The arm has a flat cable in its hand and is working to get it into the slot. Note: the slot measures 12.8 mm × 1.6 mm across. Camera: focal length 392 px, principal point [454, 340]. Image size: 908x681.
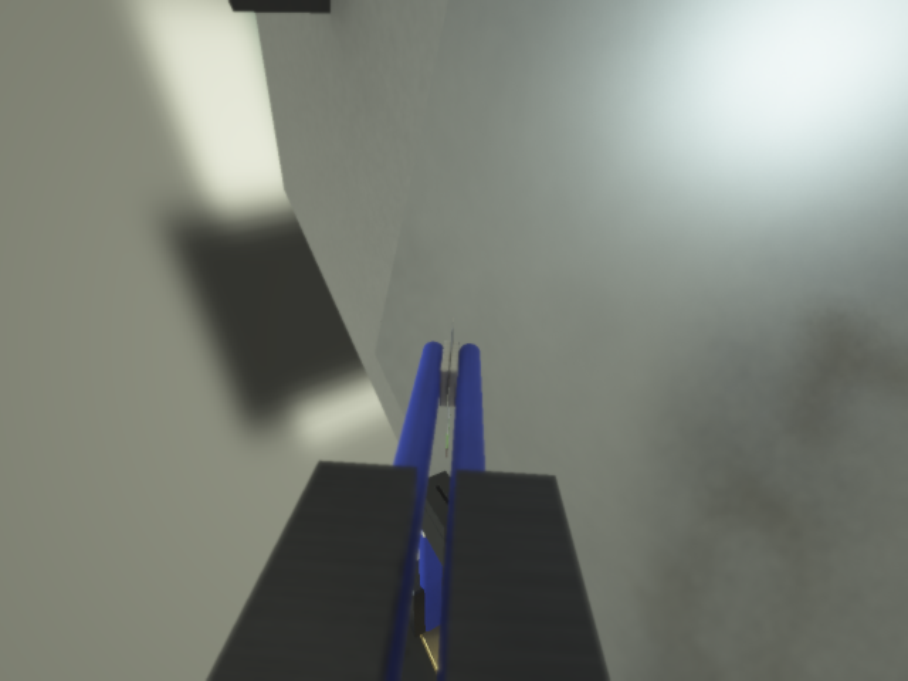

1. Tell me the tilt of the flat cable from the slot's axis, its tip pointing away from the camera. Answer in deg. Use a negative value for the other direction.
-2

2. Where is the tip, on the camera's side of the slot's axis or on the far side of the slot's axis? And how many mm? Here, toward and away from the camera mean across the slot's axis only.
1.4 mm to the camera's side

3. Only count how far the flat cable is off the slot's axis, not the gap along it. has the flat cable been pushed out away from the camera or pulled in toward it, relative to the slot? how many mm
pulled in toward the camera, 1.4 mm

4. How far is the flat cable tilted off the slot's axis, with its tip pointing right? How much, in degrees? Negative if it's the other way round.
-1

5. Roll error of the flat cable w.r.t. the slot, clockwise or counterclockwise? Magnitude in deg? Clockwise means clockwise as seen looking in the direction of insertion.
32° clockwise

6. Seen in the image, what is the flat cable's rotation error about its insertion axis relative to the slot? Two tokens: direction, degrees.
clockwise 32

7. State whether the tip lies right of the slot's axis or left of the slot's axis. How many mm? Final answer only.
0.7 mm right
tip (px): [447, 446]
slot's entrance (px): [444, 497]
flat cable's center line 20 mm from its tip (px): [449, 400]
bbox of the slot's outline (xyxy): [435, 485, 454, 509]
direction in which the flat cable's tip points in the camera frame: [-0.04, 0.91, 0.41]
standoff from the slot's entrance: 27.5 mm
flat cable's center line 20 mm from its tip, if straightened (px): [448, 401]
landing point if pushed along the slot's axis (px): [446, 499]
